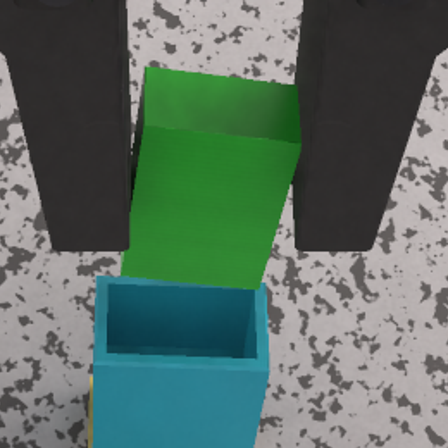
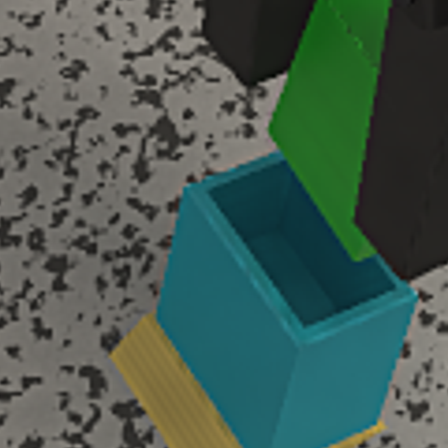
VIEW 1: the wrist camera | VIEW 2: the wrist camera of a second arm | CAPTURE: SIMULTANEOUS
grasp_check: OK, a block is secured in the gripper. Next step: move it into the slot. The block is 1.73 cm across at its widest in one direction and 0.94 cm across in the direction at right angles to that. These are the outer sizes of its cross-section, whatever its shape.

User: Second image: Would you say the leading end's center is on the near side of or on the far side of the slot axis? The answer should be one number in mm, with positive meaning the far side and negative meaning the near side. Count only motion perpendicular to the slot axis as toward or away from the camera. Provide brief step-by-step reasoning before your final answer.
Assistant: The second image: leading end at (347, 181), slot at (300, 238)
The first image: leading end at (189, 255), slot at (181, 320)
Let g be the gap along the axis, d the offset away from the second image's camera, and s the offset to the right in the second image
s ≈ 3.0 mm
In the second image it looks 6.8 mm out along the axis: 0.64 g + 0.77 d - 0.01 s = 6.8
In the first image it looks 0.2 mm across the axis (right is positive): -0.76 d + 0.64 s = 0.2
Solving: g = 7.9 mm, d = 2.3 mm
Answer: +2.3
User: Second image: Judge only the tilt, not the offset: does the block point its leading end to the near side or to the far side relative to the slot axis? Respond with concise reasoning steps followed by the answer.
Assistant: If it were straight, the block would be seen about 41° from end-on
It's seen about 39° from end-on
Its back end leans 41 - 39 = 2° to the near side, so its leading end points to the far side
Answer: far side
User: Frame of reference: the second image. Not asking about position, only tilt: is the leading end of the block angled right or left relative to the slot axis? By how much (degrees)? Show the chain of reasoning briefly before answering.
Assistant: Leading end at (347, 181)
10 mm back along its center line: (373, 122)
If it were straight, that would be at (366, 116)
The difference has a component of 8.4 px right
At about 10.13 px/mm, that's 8.4 / 10.13 = 0.8 mm
Its back end leans asin(0.8 / 10) = 5° that way, so its leading end points left
Answer: left, 5°
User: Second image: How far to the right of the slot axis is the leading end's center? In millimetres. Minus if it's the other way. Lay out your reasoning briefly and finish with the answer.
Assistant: Leading end at (347, 181), slot at (300, 238)
Gap along the axis ≈ 7.8 mm
Pushed straight in, it lands at (333, 229)
Its miss has a component of 29.4 px right
Scale that way ≈ 9.72 px/mm
Offset = 29.4 / 9.72 = 3.0 mm
Answer: +3.0
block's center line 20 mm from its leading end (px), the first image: (218, 124)
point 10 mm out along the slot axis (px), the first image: (187, 266)
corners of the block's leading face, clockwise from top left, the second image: (266, 130), (341, 103), (430, 232), (354, 262)
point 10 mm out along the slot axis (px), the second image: (317, 176)
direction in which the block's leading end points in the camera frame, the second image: [-0.26, 0.68, 0.68]
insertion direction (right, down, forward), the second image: [-0.19, 0.73, 0.65]
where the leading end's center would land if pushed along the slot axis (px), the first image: (185, 297)
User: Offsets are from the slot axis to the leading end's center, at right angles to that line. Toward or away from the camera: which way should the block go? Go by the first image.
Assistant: Toward the camera
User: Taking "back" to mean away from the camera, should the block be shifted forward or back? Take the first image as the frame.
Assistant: forward
